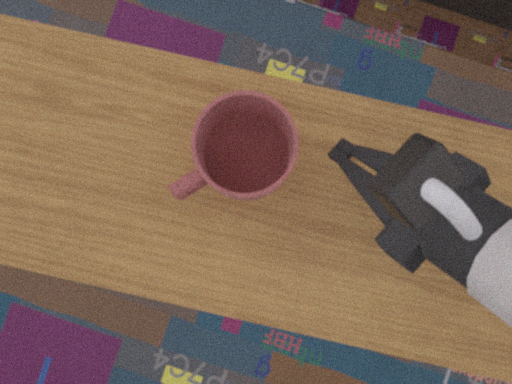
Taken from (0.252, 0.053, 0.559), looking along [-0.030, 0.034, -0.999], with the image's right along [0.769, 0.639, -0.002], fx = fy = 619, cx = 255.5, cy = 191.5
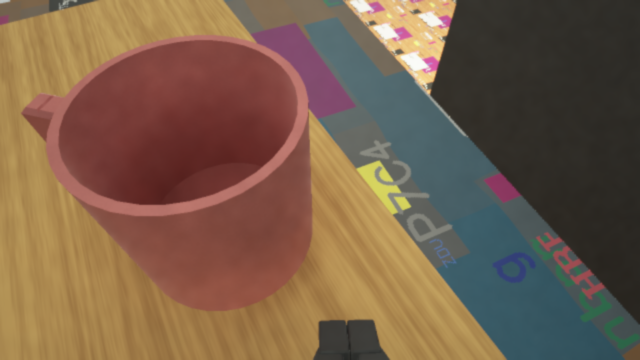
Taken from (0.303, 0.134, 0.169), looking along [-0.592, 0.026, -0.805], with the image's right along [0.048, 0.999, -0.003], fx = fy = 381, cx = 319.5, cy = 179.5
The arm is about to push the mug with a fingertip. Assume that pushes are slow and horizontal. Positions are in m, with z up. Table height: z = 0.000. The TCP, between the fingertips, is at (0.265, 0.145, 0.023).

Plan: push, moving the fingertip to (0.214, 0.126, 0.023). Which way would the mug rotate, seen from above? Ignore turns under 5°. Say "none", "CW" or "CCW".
CCW

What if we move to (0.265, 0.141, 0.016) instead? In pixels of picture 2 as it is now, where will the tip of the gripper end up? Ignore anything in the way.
(333, 335)

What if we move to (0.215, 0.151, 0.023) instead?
(350, 213)

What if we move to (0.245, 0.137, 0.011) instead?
(320, 289)

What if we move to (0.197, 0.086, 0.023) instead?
(207, 184)

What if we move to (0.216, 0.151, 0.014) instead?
(348, 224)
